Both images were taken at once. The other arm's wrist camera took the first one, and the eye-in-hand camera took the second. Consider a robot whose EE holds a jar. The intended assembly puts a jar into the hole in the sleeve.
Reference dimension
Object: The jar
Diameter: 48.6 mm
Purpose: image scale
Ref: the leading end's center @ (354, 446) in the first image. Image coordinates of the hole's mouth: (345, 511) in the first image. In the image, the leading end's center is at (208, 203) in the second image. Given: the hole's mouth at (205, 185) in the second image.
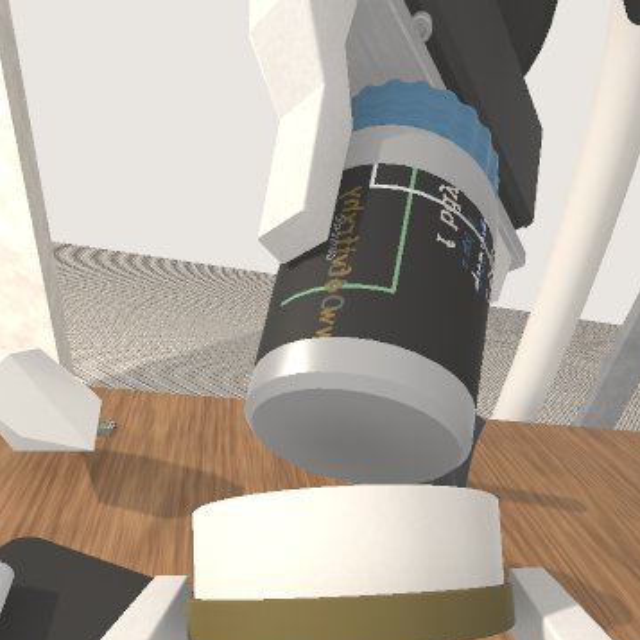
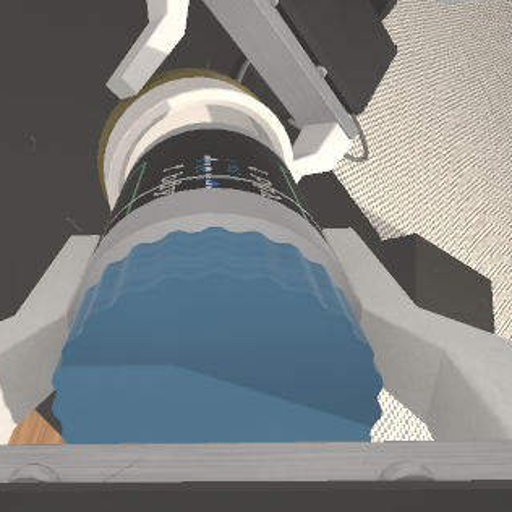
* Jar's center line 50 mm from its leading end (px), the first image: (389, 255)
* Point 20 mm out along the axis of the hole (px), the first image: (340, 418)
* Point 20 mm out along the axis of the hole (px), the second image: (225, 214)
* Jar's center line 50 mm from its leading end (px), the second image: (212, 315)
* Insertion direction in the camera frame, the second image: [-0.25, -0.44, 0.86]
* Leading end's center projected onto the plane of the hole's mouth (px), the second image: (196, 183)
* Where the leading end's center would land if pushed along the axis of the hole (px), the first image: (357, 511)

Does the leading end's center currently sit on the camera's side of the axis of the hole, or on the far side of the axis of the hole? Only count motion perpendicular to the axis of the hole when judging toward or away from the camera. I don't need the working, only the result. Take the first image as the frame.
Far side

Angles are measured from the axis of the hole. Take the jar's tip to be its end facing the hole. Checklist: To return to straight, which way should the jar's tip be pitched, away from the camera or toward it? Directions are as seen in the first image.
The tip should be pitched 10° away from the camera.

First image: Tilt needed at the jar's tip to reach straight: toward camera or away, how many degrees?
Away, 10°

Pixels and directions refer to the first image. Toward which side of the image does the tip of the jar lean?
Left

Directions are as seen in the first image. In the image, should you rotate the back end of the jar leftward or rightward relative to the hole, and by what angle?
Leftward, 12°

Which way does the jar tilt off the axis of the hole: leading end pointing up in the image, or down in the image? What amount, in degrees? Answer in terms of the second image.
Down, 3 degrees

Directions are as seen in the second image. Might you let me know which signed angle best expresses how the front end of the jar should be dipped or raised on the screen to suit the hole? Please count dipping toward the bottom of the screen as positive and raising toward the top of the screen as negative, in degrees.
-3°

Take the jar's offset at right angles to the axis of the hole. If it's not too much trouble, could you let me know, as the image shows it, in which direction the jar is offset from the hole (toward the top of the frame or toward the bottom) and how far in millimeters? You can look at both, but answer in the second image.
Toward the top of the frame, 1.0 mm

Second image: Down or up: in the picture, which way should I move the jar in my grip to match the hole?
down
